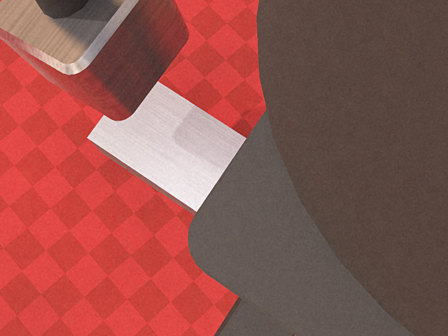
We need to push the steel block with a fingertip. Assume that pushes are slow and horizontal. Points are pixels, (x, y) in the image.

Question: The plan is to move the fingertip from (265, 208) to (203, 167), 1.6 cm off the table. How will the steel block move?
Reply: It slides along with almost no turn.
